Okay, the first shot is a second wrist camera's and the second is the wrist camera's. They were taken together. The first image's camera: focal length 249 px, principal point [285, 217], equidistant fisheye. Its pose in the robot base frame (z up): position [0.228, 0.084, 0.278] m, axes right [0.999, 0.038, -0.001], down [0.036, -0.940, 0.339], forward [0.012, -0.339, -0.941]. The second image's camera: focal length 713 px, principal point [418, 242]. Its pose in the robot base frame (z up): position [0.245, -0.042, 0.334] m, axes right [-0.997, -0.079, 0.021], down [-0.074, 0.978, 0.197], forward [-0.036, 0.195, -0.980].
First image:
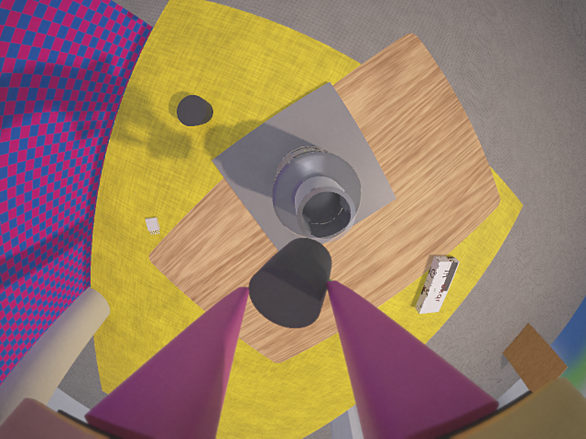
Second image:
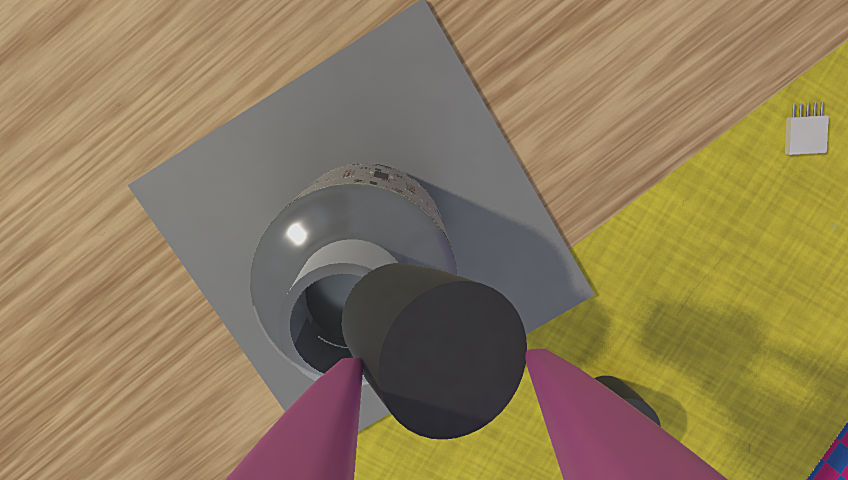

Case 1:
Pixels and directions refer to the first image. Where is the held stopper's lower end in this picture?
[306, 260]
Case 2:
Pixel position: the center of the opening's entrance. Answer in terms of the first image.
[326, 215]
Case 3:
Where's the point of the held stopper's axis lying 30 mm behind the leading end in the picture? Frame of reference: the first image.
[288, 292]
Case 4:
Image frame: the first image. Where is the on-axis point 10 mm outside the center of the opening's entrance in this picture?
[329, 220]
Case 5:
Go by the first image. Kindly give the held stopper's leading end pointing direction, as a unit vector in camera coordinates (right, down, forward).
[0.36, -0.35, 0.86]
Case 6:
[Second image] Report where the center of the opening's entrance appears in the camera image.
[344, 326]
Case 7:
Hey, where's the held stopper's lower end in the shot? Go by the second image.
[395, 317]
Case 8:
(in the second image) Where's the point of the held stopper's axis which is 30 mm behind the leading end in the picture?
[443, 352]
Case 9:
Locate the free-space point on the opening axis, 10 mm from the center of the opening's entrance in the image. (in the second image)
[341, 336]
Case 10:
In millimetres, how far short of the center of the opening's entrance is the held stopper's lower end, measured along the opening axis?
35.5 mm
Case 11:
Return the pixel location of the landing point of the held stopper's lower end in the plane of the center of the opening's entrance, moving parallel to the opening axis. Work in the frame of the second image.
[396, 283]
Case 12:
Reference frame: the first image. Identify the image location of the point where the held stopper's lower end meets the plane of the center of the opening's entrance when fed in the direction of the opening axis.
[302, 235]
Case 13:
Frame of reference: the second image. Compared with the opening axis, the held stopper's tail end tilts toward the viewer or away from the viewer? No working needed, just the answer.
toward
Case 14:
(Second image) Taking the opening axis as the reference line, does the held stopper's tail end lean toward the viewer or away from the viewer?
toward
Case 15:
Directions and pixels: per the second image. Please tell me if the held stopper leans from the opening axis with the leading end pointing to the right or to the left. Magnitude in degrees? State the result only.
left, 21 degrees
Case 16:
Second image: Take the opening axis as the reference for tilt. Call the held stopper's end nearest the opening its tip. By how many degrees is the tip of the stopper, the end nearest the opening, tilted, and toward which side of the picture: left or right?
21° to the left
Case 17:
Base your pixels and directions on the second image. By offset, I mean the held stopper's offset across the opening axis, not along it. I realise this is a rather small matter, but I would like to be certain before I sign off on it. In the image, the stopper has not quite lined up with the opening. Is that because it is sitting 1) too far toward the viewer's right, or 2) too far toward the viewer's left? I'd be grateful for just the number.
1
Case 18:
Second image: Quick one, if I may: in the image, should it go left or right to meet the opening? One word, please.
left
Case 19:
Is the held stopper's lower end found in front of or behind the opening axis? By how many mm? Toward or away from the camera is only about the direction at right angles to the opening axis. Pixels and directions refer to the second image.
in front, 16.4 mm
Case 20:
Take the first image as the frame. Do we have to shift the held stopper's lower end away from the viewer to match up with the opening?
no
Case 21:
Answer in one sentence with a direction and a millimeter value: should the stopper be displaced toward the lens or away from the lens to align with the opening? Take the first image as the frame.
It should be displaced 9.0 mm toward the lens.
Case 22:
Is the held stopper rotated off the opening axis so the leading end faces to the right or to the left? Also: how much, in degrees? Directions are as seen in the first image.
right, 21 degrees
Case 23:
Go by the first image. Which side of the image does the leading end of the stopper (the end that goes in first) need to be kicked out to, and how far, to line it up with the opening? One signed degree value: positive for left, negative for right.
21°
